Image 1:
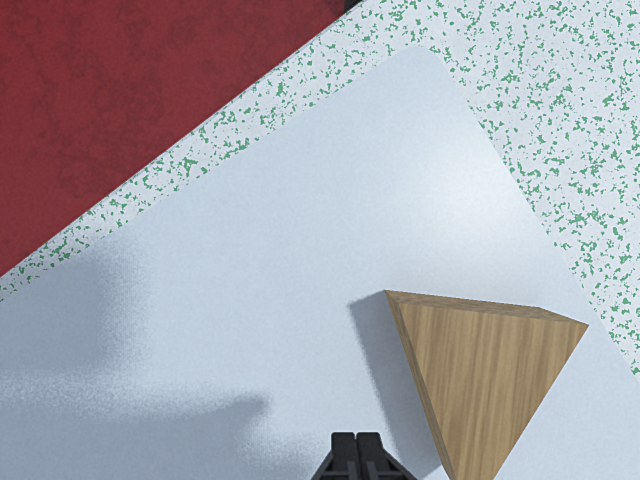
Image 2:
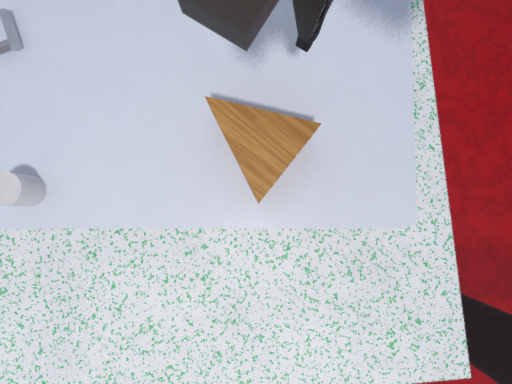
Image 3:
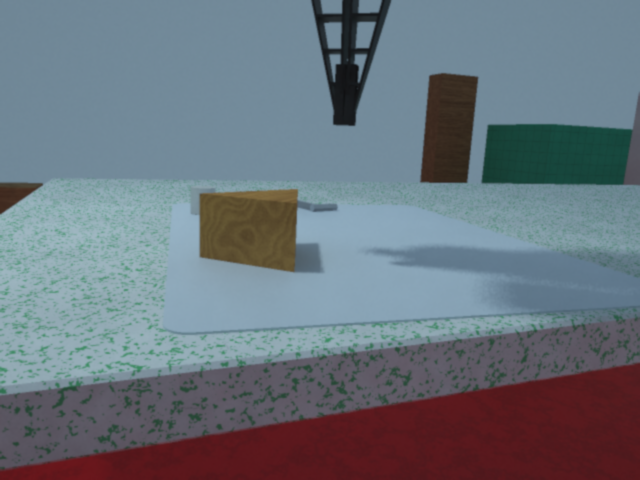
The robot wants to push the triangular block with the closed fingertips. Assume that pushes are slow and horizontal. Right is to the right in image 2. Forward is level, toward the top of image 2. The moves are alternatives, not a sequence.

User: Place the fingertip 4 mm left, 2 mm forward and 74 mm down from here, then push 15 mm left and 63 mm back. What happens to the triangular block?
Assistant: It slides, and turns clockwise by about 45° (seen from above).

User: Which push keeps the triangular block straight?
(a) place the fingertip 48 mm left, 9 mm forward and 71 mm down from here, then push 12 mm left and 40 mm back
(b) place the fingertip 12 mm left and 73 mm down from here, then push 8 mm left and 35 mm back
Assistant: (b)
